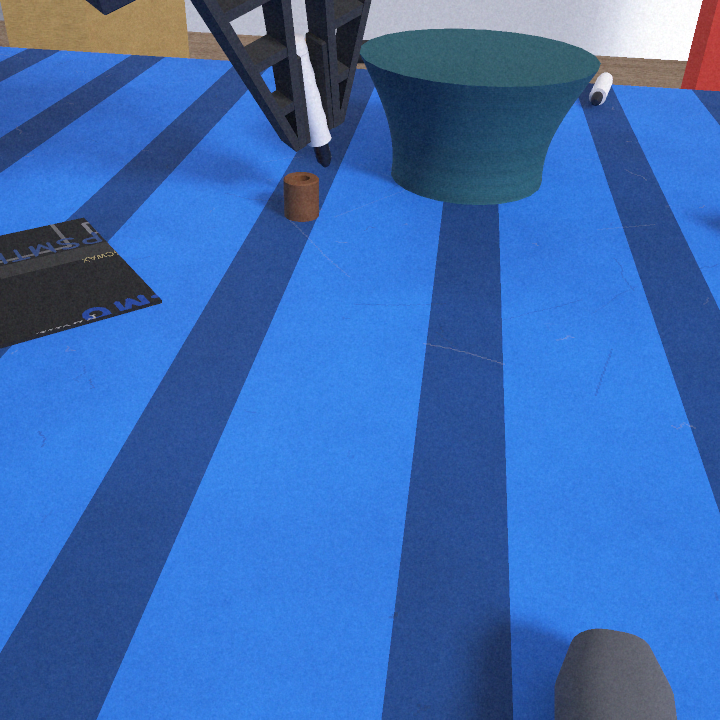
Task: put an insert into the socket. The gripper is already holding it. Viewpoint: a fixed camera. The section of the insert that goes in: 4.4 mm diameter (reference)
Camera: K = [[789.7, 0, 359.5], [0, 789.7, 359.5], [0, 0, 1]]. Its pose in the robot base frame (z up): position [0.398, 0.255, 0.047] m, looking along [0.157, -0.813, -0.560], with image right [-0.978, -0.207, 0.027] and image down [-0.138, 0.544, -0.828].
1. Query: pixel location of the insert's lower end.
[326, 165]
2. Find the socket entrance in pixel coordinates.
[301, 177]
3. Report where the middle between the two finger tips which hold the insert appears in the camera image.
[312, 131]
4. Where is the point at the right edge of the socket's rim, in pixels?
[309, 177]
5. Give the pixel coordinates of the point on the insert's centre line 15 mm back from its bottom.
[312, 117]
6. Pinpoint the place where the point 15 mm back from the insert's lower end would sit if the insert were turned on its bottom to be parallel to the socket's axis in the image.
[326, 112]
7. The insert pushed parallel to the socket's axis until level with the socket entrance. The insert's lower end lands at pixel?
[326, 171]
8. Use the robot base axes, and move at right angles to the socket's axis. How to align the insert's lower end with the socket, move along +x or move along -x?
+x
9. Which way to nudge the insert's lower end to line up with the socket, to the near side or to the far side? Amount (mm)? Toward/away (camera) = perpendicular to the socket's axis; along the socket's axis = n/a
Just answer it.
4.9 mm to the near side
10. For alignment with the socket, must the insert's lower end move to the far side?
No
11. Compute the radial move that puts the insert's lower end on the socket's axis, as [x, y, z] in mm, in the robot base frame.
[5.6, 6.5, 0.0]
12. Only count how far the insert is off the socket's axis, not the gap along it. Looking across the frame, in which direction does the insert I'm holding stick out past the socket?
To the right.
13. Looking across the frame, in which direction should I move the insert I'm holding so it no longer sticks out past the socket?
To the left.
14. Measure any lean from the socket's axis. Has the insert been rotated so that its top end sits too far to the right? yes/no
no
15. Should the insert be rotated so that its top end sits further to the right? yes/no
yes
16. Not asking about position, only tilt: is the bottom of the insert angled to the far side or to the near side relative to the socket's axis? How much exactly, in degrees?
11.0° to the far side
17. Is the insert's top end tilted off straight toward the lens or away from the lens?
Toward the lens, 11.0 degrees.
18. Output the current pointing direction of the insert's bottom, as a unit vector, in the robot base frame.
[-0.19, -0.24, -0.95]
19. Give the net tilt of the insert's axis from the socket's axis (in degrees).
17.7
